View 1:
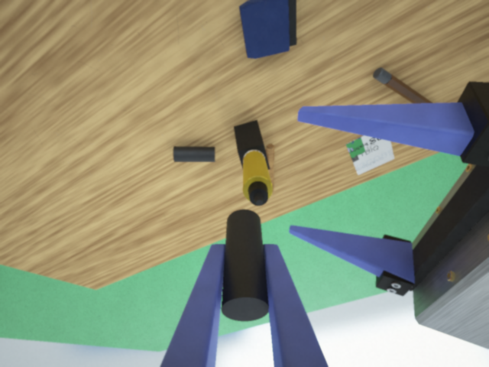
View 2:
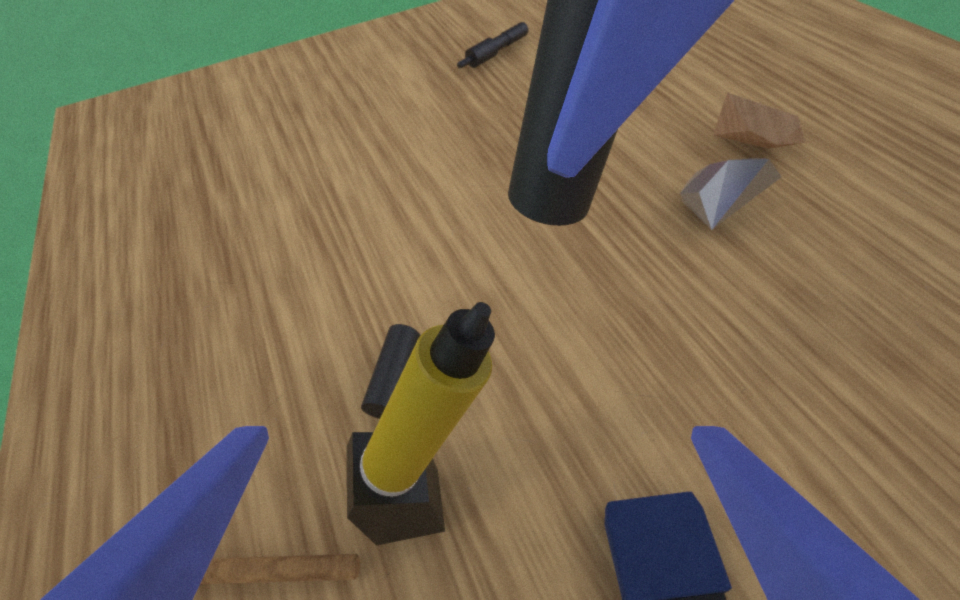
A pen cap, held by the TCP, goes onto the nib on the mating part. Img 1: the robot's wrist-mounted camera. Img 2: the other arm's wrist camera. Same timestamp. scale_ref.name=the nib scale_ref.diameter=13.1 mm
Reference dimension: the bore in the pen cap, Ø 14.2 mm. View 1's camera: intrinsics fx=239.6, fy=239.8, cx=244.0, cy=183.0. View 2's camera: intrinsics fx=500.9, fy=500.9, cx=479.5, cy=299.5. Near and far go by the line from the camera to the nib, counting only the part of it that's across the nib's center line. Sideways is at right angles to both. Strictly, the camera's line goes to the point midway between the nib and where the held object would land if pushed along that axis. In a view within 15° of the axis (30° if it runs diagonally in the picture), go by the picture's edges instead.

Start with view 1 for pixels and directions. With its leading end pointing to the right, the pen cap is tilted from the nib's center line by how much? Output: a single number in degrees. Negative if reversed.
0
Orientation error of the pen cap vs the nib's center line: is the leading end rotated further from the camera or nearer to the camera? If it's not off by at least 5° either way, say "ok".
Nearer
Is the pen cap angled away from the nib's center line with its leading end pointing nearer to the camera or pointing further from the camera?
Nearer
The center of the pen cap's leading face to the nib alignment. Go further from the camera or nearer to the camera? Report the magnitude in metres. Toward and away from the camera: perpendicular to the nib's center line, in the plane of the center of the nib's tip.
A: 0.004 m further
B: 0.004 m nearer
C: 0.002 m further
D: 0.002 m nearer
A
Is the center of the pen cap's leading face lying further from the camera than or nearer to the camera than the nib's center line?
Nearer
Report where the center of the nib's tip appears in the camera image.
(259, 203)
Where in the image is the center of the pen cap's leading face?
(243, 221)
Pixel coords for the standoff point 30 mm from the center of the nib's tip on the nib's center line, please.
(263, 231)
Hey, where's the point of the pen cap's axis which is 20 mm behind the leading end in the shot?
(244, 255)
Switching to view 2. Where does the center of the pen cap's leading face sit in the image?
(548, 200)
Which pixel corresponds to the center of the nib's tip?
(483, 308)
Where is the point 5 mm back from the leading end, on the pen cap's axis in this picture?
(554, 179)
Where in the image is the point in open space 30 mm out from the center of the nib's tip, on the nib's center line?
(544, 205)
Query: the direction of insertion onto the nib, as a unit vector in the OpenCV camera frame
[-0.36, 0.63, 0.69]
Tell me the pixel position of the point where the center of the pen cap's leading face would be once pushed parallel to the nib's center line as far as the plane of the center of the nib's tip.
(498, 284)
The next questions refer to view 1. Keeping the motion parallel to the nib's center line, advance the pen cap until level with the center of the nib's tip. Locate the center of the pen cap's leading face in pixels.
(243, 198)
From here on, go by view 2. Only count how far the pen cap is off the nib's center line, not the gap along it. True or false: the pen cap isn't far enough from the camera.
False
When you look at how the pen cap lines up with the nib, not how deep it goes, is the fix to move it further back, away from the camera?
No
